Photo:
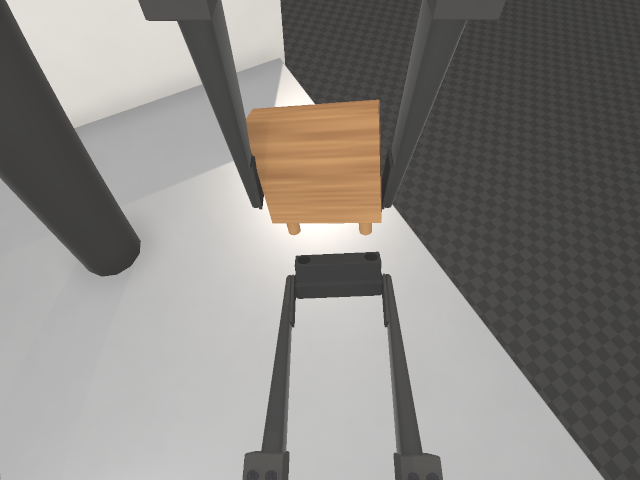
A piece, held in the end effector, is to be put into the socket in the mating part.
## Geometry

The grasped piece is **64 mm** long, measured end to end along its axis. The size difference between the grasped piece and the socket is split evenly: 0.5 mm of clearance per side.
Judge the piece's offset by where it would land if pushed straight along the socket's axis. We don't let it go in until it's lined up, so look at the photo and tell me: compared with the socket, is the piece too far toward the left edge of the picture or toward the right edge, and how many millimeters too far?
Toward the left edge, 4 mm
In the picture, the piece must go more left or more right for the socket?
More right
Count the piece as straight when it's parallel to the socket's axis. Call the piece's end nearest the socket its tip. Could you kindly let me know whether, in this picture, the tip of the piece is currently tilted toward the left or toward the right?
The tip is tilted toward the right.
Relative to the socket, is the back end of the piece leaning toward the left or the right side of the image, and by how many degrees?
Toward the left side, 4.3 degrees
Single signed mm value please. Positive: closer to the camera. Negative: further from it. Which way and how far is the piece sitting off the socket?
3
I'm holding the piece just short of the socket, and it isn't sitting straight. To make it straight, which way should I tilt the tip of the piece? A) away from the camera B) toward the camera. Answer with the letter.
B
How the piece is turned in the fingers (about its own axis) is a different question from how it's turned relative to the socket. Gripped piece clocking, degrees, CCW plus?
-8.3°
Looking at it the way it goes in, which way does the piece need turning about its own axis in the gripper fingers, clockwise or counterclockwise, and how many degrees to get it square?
8.3° counterclockwise
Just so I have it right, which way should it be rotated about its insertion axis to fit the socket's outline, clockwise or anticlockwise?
Anticlockwise
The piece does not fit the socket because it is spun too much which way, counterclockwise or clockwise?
clockwise
